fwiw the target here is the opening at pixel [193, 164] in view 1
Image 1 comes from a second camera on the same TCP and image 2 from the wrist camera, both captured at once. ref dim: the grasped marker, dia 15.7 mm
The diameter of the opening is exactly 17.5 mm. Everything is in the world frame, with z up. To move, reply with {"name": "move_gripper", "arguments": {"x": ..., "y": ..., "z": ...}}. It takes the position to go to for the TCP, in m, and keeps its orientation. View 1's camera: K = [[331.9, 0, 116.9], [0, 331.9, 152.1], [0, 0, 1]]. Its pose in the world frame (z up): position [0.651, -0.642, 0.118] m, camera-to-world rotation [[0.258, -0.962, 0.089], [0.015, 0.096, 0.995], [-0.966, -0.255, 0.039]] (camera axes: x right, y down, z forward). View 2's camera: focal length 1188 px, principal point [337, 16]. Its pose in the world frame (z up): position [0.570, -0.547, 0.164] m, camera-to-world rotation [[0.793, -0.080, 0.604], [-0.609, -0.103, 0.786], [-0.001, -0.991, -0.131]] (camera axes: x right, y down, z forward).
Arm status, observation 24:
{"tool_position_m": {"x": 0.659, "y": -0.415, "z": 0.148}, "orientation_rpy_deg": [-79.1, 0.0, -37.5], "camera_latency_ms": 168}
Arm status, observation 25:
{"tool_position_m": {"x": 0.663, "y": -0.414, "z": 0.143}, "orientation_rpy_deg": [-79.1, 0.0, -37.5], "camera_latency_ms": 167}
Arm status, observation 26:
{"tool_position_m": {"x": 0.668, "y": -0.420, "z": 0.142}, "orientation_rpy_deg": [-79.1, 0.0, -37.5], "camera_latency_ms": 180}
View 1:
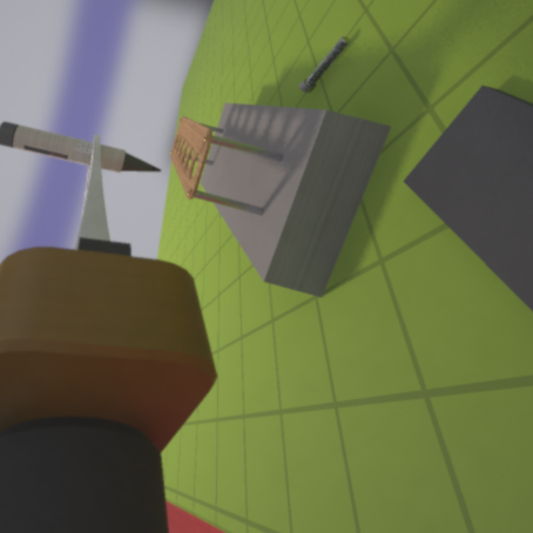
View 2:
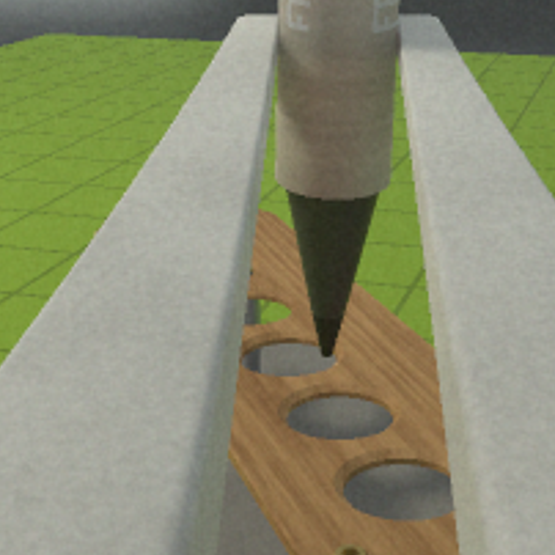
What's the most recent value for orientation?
[-79.1, 0.0, -37.5]

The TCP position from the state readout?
{"x": 0.668, "y": -0.420, "z": 0.142}

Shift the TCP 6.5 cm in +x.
{"name": "move_gripper", "arguments": {"x": 0.733, "y": -0.420, "z": 0.142}}
